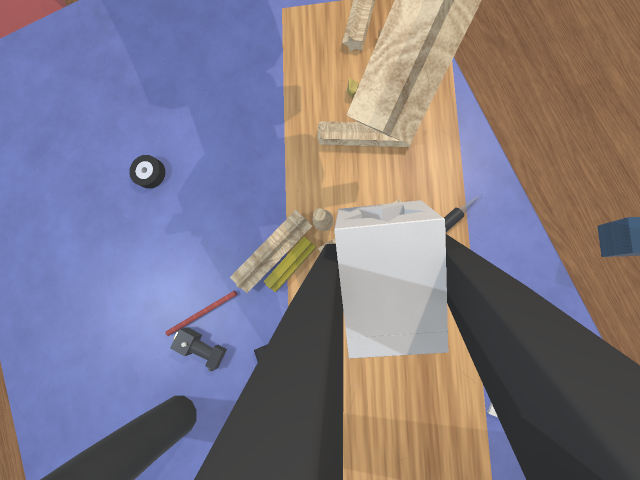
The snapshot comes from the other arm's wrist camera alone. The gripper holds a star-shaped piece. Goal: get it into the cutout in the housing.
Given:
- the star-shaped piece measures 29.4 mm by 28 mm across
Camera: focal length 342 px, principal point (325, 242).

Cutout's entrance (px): (383, 212)
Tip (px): (376, 130)
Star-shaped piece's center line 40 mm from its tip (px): (422, 30)
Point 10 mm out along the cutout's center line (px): (381, 189)
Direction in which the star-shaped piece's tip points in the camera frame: [-0.39, 0.86, 0.32]
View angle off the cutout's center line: 78.5 degrees
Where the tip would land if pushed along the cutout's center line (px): (382, 209)

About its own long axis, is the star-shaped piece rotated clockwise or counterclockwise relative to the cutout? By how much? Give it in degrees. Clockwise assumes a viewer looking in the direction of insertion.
Counterclockwise, 5.1 degrees

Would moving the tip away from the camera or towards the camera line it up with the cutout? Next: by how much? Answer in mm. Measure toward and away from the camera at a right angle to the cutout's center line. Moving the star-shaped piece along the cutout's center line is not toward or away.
Towards, 6.7 mm

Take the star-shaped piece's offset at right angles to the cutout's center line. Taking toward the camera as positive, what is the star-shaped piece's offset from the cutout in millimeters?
-6.7 mm

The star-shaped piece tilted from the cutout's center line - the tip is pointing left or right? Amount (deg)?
Left, 30.3 degrees

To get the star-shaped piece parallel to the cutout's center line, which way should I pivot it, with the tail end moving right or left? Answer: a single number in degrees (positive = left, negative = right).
30.3
